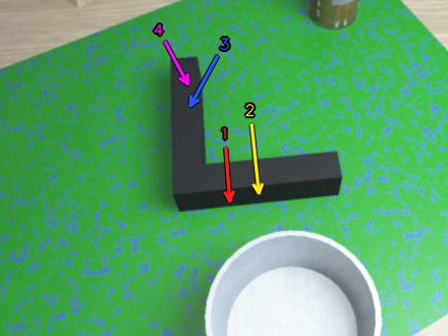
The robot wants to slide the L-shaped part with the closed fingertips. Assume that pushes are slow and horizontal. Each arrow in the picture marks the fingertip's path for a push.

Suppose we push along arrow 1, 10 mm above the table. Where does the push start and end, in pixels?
From (225, 148) to (229, 200)

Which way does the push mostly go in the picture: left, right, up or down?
down

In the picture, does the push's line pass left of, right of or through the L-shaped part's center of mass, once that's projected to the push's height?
Through it

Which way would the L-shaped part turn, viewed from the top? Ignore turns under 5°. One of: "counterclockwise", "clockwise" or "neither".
neither
